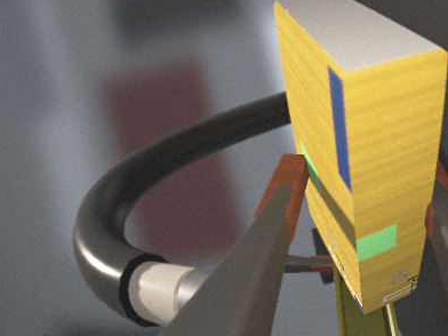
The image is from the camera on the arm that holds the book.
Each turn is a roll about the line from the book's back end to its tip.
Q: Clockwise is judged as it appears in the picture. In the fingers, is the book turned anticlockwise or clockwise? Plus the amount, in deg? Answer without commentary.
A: anticlockwise, 24°

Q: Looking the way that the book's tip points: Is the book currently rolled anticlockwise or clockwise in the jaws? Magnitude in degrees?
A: anticlockwise, 24°

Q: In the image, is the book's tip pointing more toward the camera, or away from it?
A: away
